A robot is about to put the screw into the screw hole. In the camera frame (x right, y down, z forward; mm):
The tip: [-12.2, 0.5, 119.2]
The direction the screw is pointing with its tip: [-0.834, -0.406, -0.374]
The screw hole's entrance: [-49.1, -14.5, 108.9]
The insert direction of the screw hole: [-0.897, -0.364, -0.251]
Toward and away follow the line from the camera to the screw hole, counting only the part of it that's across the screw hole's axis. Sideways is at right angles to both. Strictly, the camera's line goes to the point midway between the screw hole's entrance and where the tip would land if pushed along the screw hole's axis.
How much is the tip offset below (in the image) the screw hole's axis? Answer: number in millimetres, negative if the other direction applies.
0.1
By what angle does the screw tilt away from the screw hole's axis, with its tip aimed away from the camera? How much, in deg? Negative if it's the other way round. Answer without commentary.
-8
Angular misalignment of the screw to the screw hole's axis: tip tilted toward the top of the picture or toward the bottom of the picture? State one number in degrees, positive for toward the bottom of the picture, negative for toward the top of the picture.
-3
